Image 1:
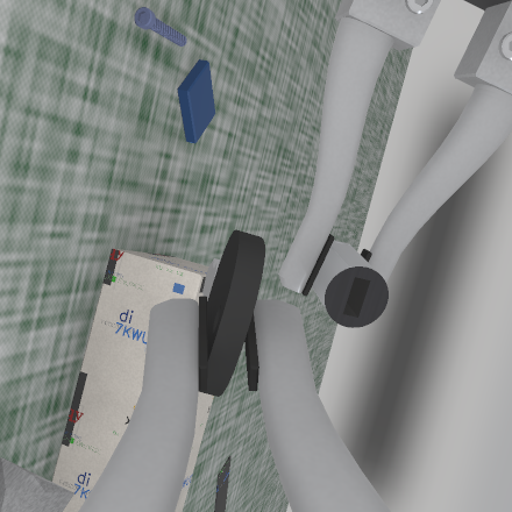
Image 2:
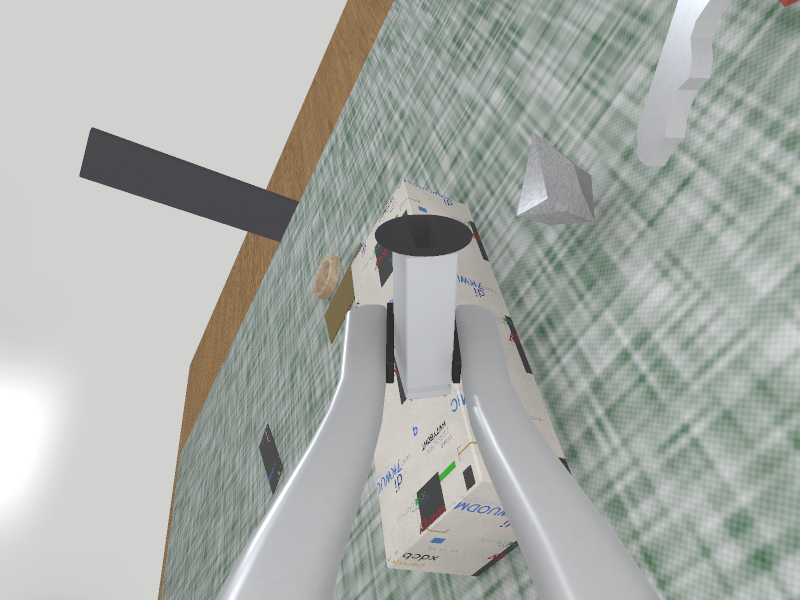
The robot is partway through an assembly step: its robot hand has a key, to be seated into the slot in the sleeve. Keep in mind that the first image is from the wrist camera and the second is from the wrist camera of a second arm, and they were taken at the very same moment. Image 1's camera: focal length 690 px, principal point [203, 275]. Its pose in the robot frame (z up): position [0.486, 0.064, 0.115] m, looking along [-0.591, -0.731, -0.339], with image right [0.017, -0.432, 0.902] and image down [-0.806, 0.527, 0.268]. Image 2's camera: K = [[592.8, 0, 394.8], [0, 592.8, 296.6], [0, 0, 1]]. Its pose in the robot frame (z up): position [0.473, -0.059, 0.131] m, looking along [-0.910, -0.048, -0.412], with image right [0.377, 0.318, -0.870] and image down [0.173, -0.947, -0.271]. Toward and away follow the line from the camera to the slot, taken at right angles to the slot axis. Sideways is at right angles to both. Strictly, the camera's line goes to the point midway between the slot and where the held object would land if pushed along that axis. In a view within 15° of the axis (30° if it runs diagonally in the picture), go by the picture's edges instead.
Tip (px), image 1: [214, 272]
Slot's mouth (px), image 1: [356, 297]
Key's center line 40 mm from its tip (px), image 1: [229, 322]
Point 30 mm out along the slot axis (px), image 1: [404, 356]
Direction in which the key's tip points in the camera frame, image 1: [-0.04, -0.18, 0.98]
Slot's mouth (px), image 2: [423, 234]
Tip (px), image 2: [651, 162]
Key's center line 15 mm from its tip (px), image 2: [690, 49]
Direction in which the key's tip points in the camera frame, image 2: [-0.06, 0.79, 0.61]
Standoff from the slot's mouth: 9 mm
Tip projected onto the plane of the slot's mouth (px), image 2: [638, 219]
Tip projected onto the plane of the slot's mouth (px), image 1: [211, 259]

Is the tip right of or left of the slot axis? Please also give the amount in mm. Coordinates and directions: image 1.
Left, 22 mm

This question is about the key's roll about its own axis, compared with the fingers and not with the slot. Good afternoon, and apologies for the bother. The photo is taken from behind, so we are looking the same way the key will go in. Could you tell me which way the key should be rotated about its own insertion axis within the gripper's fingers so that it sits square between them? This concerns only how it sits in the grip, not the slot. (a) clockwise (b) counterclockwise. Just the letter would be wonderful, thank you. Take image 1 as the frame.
b

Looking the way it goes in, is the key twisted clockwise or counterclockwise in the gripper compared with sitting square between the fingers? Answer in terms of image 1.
It's twisted clockwise in the gripper.

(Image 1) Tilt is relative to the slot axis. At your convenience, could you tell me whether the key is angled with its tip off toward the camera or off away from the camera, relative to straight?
Away

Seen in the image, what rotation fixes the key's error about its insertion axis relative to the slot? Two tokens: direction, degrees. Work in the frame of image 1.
anticlockwise 2.7

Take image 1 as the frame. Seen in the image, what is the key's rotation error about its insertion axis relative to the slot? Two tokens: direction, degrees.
clockwise 2.7

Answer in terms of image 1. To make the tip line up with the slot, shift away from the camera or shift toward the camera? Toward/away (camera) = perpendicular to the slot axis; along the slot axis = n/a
Away

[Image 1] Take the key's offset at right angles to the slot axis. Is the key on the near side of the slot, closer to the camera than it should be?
Yes
